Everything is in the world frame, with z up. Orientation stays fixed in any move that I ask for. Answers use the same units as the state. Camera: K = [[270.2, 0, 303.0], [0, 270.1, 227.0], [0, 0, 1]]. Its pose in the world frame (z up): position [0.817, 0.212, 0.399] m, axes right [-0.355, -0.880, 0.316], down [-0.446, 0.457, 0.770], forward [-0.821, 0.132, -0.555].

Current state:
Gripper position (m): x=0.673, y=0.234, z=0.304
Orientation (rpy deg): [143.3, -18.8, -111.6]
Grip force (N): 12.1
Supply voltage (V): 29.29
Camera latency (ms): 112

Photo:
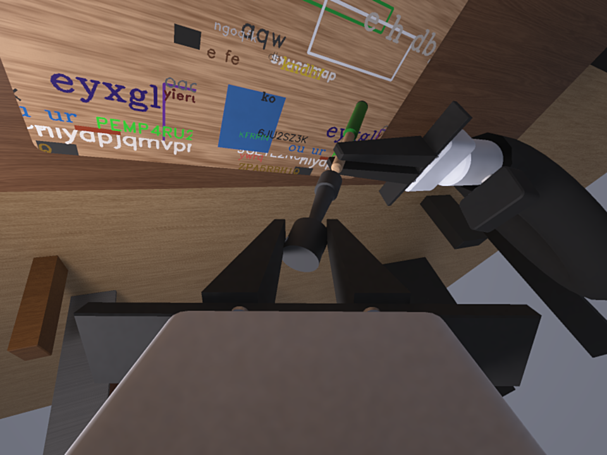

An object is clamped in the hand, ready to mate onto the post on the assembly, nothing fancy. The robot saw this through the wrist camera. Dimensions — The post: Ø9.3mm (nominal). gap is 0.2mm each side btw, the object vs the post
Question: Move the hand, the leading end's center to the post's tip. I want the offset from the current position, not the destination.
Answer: x=-0.006, y=-0.008, z=-0.012
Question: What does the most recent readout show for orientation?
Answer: [143.3, -18.8, -111.6]
